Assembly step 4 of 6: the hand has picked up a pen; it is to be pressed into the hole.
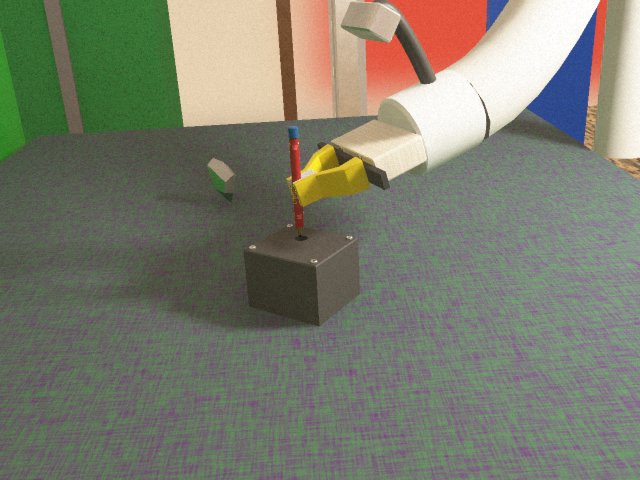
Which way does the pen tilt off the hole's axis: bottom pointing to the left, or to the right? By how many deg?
0.0°
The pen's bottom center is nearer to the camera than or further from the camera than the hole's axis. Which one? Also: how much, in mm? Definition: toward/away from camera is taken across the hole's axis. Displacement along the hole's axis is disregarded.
Unclear from this view: somewhere between 5.0 mm nearer and 5.0 mm further. I'd look again from closer, or from another side.
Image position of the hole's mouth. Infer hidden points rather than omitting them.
(301, 238)
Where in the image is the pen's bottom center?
(300, 237)
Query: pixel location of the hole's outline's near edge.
(301, 240)
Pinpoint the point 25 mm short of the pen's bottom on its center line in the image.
(298, 210)
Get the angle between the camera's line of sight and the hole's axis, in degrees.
67.7°
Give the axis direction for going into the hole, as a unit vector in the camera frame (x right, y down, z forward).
[0.05, 0.92, 0.38]
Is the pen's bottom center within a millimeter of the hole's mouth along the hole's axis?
yes
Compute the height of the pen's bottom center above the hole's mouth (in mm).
0.2 mm
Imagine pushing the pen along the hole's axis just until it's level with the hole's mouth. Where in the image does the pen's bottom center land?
(300, 237)
